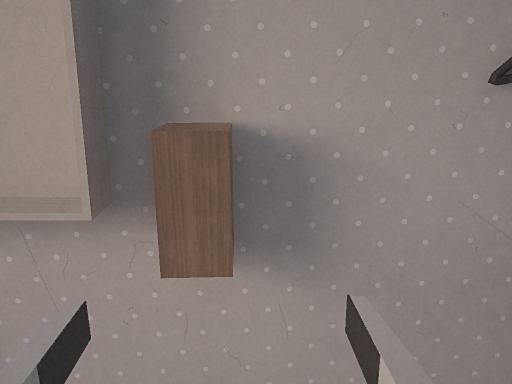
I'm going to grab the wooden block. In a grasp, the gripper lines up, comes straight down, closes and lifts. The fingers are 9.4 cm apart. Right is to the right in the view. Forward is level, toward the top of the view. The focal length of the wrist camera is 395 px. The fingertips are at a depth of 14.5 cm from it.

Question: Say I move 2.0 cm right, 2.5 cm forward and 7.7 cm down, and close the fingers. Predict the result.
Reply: A finger hits the wooden block on the way in.

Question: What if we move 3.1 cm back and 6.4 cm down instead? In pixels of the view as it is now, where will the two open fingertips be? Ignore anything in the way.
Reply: (139, 302) and (312, 297)

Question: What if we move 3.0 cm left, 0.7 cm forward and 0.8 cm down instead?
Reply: (14, 293) and (263, 287)

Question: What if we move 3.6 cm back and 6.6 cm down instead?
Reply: (141, 309) and (311, 304)

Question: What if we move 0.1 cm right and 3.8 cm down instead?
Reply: (121, 271) and (326, 266)

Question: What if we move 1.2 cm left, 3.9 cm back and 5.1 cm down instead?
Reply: (111, 329) and (293, 324)
